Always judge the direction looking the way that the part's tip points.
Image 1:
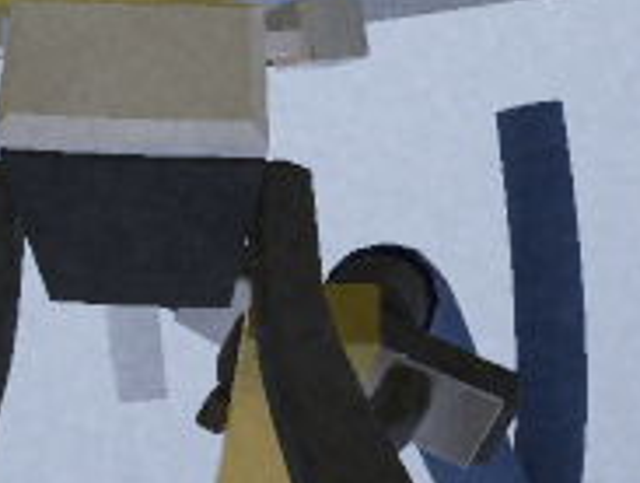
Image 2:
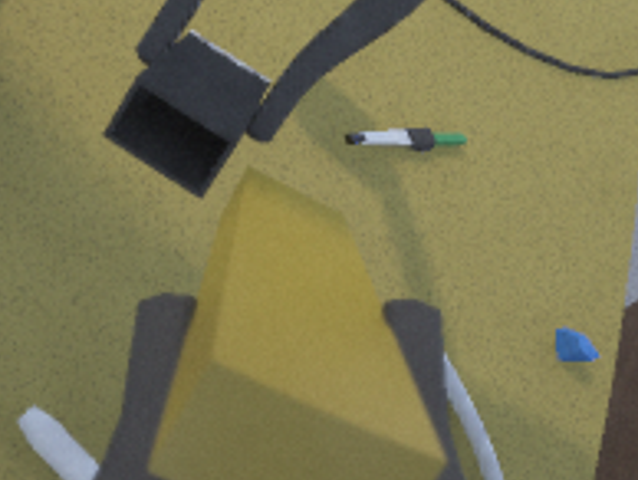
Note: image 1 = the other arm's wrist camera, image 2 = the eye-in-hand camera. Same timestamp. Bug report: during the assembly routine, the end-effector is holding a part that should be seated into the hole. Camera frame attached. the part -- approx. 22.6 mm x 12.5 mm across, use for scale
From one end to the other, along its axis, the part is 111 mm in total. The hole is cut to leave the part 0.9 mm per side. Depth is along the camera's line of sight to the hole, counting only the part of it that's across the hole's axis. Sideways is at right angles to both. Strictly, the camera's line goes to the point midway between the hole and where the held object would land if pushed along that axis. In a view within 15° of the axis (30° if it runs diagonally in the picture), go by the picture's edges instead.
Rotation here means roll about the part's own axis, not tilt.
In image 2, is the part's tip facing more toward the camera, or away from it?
away

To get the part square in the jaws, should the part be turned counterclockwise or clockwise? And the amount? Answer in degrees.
26 degrees counterclockwise

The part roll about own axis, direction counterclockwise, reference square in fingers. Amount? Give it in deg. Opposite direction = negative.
-26
